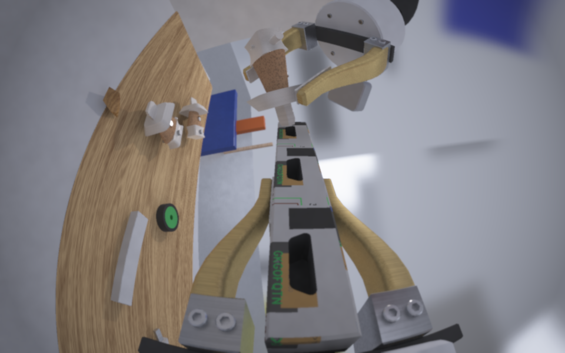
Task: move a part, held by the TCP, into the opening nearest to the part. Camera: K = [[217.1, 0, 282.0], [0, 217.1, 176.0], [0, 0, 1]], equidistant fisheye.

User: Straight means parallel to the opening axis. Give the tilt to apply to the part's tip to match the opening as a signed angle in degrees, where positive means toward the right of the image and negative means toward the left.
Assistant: -16.1°
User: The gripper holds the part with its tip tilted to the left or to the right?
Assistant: The tip is tilted to the right.
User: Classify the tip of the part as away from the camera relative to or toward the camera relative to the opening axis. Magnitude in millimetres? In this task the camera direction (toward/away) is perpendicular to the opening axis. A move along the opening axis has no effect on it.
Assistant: Can't tell exactly from this view: probably between 7.0 mm toward and 3.0 mm away. I'd look again from closer, or from another side.
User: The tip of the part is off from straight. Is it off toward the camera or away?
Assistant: toward
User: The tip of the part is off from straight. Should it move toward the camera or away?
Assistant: away
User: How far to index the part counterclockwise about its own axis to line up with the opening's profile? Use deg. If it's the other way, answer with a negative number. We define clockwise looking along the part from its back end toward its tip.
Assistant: -26.7
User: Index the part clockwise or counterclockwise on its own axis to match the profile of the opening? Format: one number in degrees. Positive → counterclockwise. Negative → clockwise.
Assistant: -26.7
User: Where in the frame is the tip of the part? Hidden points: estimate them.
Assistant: [287, 125]
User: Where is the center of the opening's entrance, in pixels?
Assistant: [290, 130]
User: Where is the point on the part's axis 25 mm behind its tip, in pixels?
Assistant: [278, 93]
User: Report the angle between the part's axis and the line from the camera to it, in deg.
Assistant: 84.0
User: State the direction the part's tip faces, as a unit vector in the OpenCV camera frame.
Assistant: [0.27, 0.91, 0.32]
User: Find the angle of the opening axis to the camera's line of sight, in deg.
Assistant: 70.5
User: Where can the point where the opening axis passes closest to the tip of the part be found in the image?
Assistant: [290, 125]
